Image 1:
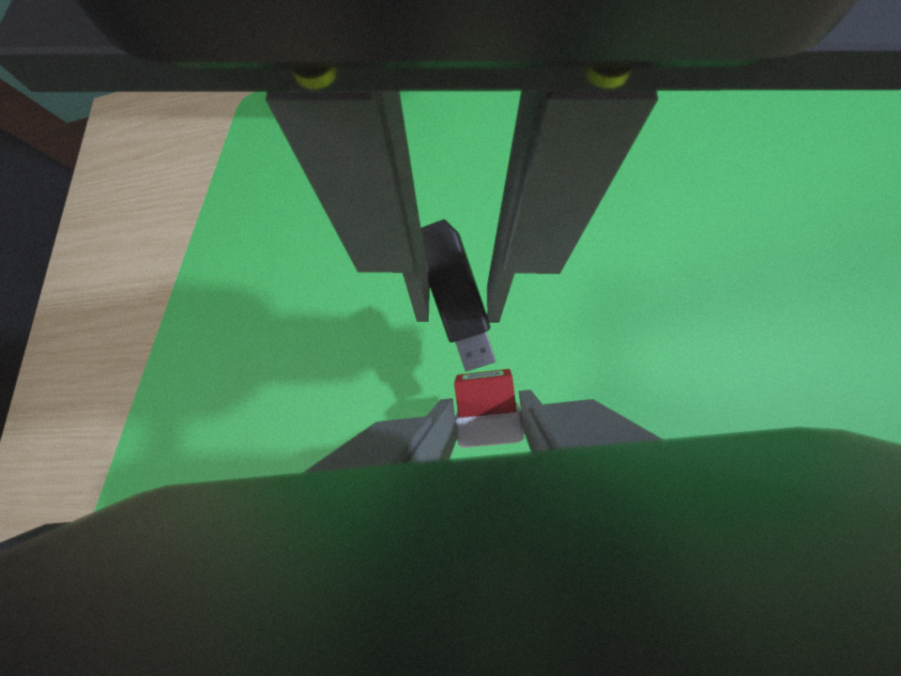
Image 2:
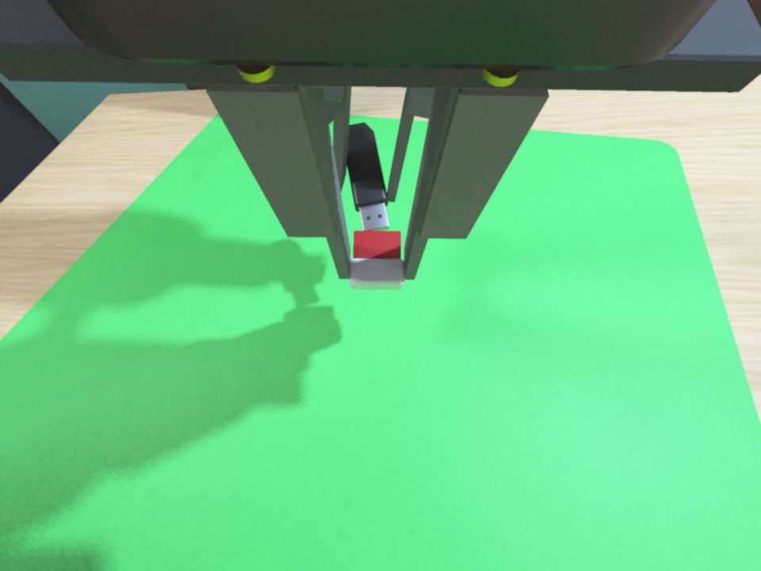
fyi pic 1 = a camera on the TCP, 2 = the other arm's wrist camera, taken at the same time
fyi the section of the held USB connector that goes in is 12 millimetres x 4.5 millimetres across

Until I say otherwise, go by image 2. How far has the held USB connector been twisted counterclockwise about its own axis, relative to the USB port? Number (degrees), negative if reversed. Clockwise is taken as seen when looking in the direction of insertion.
-2
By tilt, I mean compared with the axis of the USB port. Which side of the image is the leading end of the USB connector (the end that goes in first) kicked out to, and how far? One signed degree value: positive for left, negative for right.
-11°
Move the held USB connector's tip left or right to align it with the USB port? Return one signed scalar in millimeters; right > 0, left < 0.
0
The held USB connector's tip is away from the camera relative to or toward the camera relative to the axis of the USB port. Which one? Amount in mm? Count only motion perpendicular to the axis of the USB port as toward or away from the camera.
away, 2 mm
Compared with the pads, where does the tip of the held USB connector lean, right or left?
right
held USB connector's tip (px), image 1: (480, 366)
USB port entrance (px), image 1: (482, 375)
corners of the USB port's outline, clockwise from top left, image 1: (466, 375), (499, 371), (500, 374), (465, 378)
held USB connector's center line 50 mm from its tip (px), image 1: (436, 234)
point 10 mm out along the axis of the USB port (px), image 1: (479, 348)
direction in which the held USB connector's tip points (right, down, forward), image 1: [0.33, 0.94, 0.11]
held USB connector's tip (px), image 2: (376, 230)
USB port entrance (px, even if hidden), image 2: (377, 235)
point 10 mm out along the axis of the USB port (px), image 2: (377, 214)
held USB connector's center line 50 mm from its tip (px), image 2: (357, 134)
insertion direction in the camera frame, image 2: [-0.01, 0.98, -0.19]
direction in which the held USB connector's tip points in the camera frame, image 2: [0.19, 0.97, -0.16]
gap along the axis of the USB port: 3 mm
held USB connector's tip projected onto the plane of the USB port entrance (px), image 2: (376, 236)
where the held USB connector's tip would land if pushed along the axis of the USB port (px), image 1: (482, 373)
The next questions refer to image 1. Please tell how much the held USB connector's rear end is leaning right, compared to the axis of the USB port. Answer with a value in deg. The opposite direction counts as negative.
-11
